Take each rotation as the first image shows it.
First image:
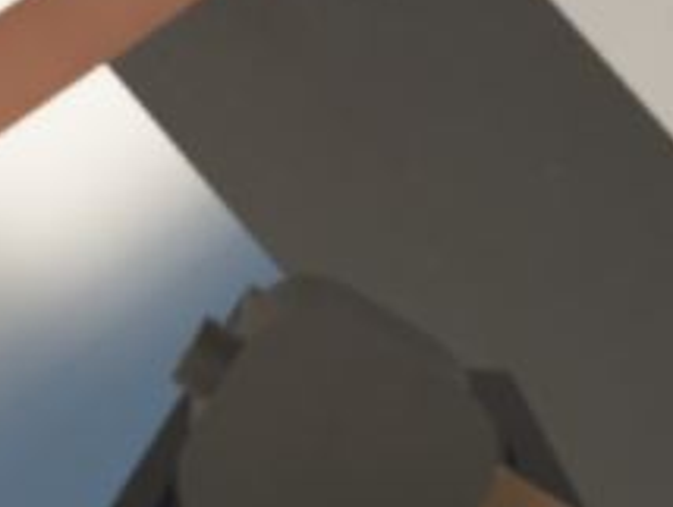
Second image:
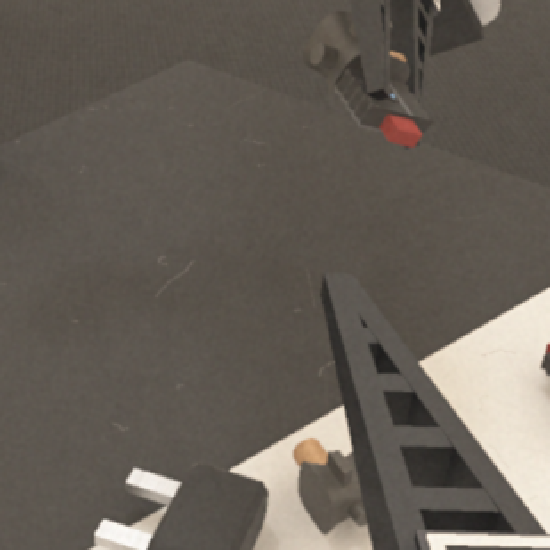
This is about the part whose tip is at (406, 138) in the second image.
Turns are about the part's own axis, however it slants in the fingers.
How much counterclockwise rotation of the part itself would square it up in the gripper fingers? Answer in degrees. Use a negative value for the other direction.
30
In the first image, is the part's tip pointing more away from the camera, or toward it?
Away
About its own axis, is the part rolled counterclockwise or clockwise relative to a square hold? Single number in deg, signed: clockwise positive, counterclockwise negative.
30
